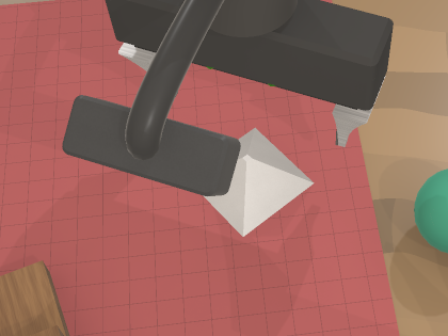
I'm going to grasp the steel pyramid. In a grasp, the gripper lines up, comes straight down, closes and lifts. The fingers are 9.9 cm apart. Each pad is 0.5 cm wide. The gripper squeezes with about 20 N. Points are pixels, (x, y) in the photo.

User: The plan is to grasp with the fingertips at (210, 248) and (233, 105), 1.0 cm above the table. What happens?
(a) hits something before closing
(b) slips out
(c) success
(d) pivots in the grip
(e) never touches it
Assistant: b
